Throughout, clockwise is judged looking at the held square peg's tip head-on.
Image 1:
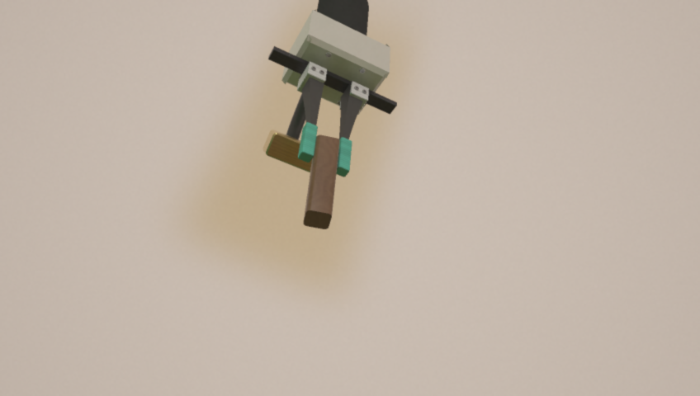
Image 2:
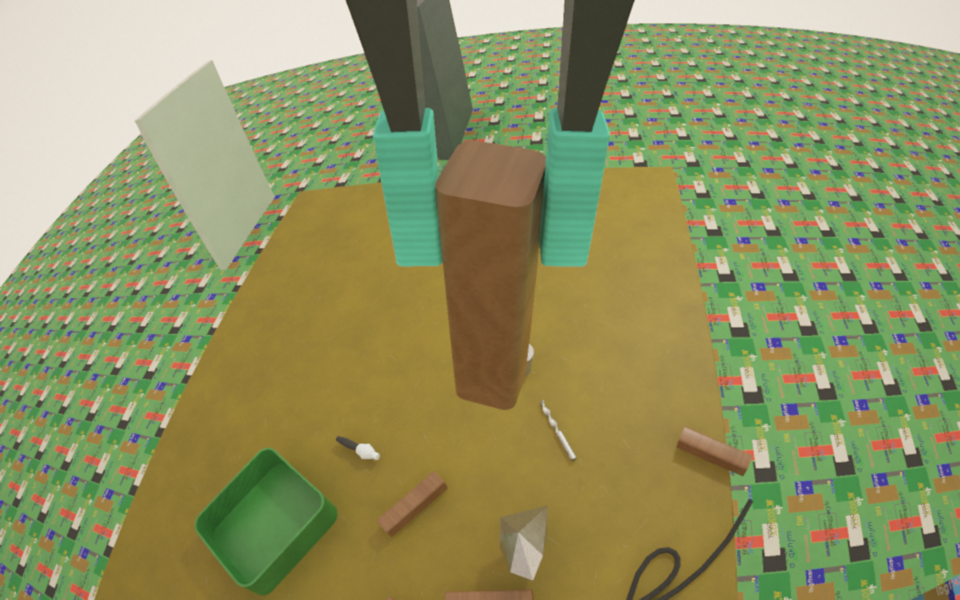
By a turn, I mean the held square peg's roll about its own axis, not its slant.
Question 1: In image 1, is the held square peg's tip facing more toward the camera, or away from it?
toward
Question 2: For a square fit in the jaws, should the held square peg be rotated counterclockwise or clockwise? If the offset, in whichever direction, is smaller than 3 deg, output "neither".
clockwise
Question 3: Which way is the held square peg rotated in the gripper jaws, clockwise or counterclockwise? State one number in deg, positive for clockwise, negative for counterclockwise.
-16
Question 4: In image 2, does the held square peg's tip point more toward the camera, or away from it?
away
